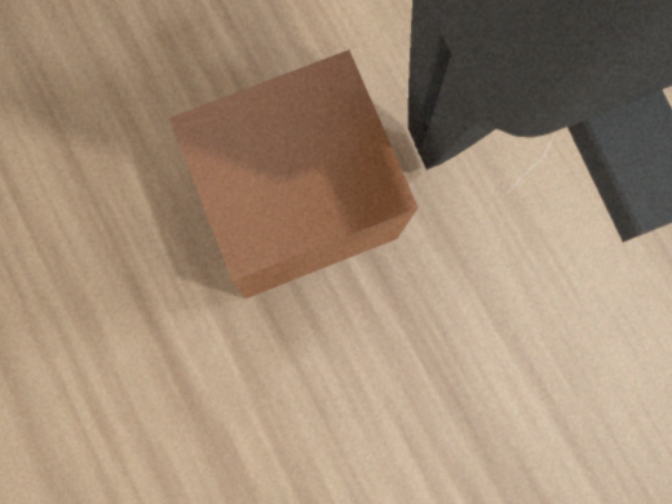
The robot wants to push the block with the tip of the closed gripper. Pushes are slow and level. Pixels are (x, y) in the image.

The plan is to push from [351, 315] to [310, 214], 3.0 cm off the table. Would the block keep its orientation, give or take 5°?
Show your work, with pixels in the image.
In the image, it goes mostly up.
The center of mass is at [293, 183]. Projected to the push's height, it's at [292, 172].
The push's line passes through the center of mass.
Pushing up, through the center of mass, slides it with almost no turn.
Answer: Yes.
